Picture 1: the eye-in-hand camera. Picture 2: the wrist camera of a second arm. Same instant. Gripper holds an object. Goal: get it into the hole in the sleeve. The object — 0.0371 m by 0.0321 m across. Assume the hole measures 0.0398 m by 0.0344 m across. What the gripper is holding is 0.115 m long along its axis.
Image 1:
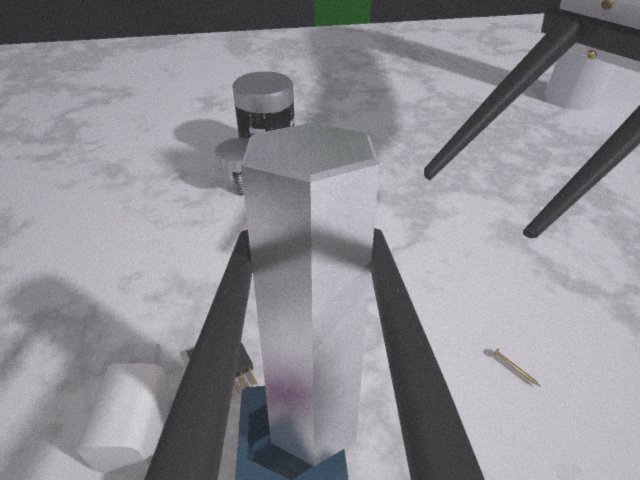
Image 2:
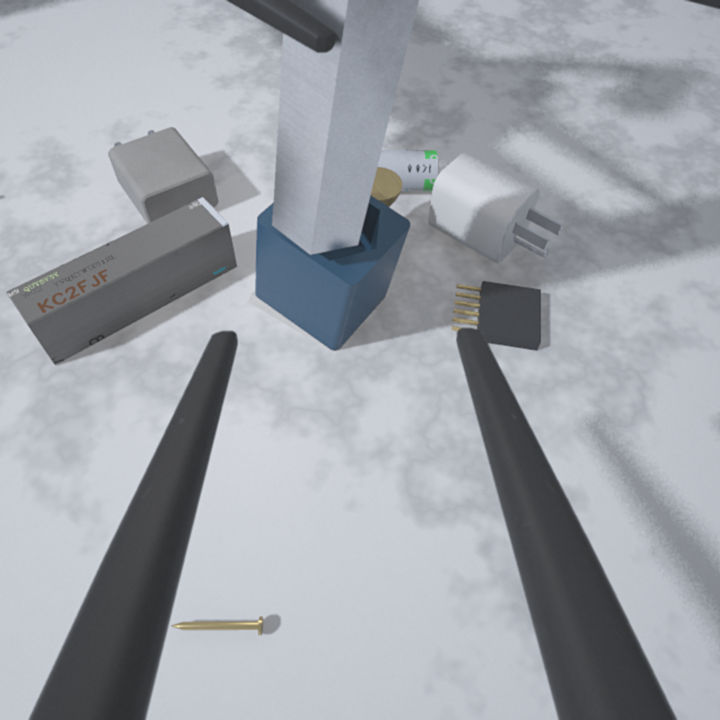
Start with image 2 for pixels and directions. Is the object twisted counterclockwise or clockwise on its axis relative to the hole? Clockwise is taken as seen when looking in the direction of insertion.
Clockwise
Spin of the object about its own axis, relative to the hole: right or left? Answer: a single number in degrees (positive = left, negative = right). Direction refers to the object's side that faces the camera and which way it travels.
4
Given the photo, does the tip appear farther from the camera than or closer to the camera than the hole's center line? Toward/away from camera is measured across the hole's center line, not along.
Closer
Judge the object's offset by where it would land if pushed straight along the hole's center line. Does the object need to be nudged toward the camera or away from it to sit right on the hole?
Away from it
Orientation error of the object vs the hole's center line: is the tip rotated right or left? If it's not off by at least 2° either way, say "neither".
neither
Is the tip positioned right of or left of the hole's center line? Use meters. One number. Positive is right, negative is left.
-0.0062
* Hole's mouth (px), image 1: [290, 431]
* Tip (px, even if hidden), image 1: [313, 422]
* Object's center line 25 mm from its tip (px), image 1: [313, 381]
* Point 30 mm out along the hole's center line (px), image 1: [287, 384]
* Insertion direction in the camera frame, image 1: [0.00, 0.83, 0.56]
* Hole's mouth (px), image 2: [335, 221]
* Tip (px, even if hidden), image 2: [319, 218]
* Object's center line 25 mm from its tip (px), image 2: [327, 169]
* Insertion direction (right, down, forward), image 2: [-0.16, 0.48, 0.86]
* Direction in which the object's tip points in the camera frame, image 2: [-0.16, 0.48, 0.86]
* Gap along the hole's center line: 0.0081 m
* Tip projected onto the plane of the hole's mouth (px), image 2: [317, 232]
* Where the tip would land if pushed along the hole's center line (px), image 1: [313, 434]
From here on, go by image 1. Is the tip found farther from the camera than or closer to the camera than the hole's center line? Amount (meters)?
0.0016 m closer
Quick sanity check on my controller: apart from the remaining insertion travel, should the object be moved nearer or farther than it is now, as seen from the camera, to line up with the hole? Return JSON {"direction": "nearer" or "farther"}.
{"direction": "farther"}
